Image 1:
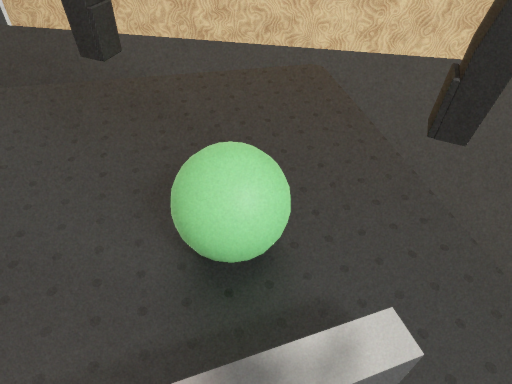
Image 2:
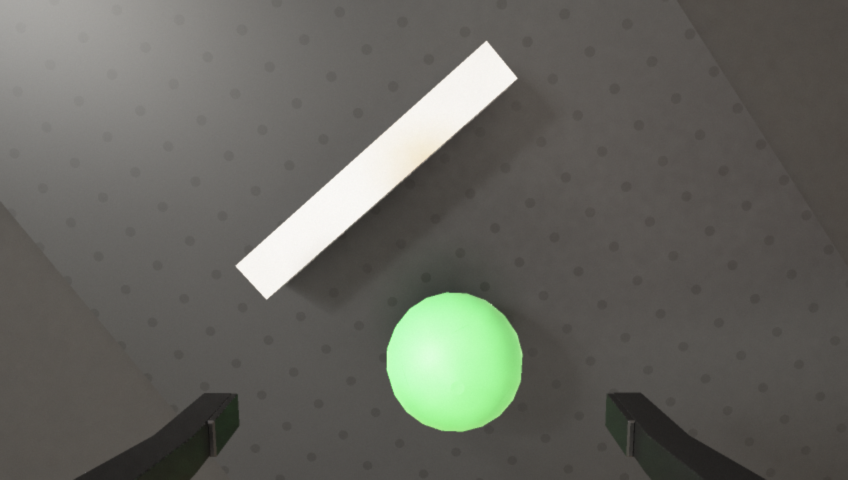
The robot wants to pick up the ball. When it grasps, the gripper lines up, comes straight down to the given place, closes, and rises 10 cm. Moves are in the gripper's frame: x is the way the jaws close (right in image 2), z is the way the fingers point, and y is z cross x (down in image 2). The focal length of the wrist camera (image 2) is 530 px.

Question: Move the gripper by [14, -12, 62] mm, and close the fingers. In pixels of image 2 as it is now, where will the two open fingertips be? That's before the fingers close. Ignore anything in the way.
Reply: [324, 315] and [590, 314]

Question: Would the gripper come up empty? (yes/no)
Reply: yes
